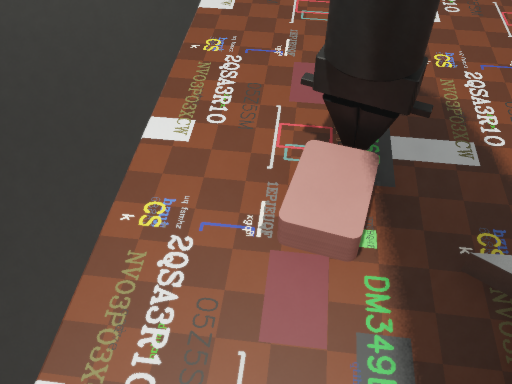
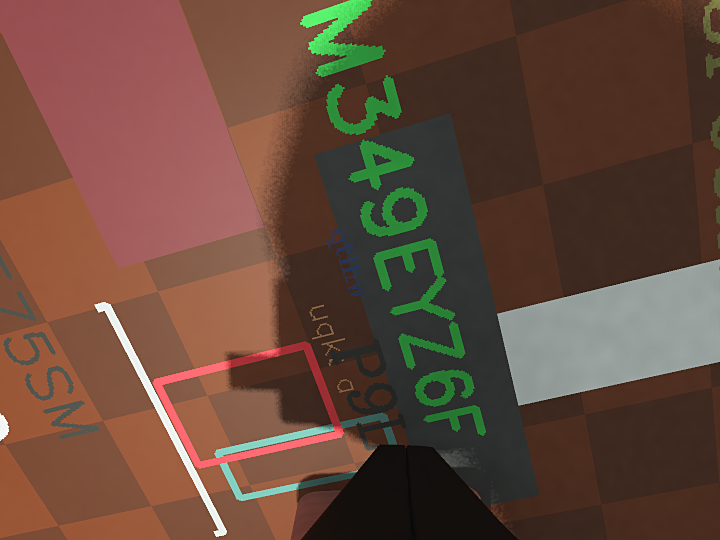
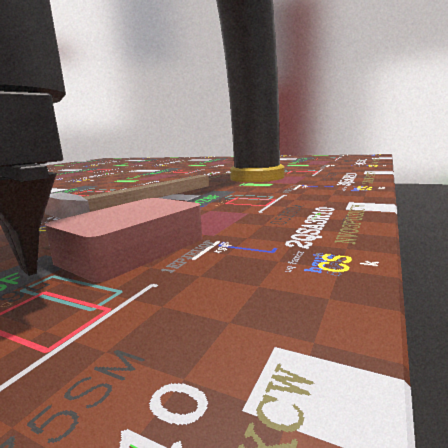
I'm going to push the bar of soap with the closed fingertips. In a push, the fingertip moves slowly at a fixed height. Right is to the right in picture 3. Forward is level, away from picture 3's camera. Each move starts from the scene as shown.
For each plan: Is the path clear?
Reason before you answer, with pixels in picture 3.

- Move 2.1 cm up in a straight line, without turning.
Path of the gripper's tip: [29, 272] to [20, 237]
Height above the table: 0.6 cm to 2.7 cm
Nothing is in the way.
Answer: Yes.

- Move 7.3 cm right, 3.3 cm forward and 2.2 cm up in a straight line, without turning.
Path of the gripper's tip: [29, 272] to [164, 214]
Height above the table: 0.6 cm to 2.8 cm
After 1.8 cm, a finger hits the bar of soap at [53, 227].
Answer: No.
